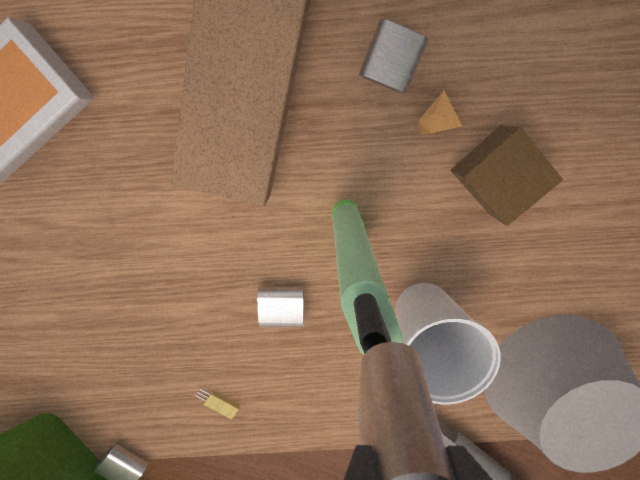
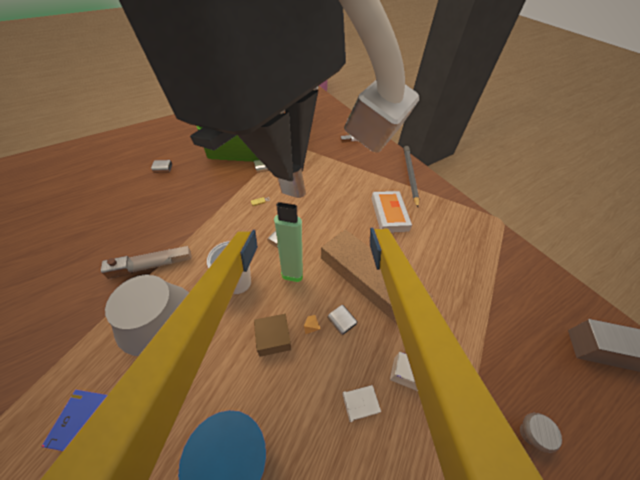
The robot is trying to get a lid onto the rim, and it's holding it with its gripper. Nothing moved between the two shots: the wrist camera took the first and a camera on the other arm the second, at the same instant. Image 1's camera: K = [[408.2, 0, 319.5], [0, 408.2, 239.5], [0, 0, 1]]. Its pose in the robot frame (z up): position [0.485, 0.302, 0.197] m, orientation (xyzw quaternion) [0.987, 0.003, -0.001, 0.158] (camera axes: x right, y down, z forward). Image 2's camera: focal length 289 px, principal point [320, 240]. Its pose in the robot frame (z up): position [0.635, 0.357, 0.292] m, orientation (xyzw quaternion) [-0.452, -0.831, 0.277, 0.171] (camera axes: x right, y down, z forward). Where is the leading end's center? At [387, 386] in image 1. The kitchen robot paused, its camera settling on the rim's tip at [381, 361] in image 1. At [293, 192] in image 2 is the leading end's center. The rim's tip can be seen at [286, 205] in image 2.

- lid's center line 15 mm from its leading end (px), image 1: [401, 464]
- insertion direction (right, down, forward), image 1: [0.00, -0.31, 0.95]
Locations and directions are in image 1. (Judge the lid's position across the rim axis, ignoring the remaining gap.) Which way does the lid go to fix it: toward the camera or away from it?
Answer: Away from the camera, 6.7 mm.
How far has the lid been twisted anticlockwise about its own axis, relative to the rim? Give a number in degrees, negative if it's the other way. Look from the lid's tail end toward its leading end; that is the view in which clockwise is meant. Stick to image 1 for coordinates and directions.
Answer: -21
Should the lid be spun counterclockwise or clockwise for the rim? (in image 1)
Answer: Counterclockwise
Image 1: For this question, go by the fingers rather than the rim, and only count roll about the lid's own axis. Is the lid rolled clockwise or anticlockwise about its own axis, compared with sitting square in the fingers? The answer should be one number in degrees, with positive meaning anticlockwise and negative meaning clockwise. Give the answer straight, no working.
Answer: 0
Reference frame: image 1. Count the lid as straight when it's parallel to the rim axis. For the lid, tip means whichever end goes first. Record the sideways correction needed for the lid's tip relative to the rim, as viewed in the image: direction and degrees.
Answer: Left, 2°
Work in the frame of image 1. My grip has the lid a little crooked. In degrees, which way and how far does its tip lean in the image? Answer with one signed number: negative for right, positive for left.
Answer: -2°
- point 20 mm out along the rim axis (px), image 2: [285, 187]
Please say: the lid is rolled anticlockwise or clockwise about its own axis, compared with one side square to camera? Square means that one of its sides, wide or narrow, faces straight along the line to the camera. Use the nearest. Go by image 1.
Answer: clockwise
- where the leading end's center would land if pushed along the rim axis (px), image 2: [294, 207]
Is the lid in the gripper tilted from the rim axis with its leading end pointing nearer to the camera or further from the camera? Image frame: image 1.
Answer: nearer
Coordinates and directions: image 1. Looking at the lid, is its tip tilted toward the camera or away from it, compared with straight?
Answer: toward
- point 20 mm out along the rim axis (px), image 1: [396, 426]
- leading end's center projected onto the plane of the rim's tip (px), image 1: [375, 336]
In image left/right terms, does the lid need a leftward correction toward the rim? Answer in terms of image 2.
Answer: Yes
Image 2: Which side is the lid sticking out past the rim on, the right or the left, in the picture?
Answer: right
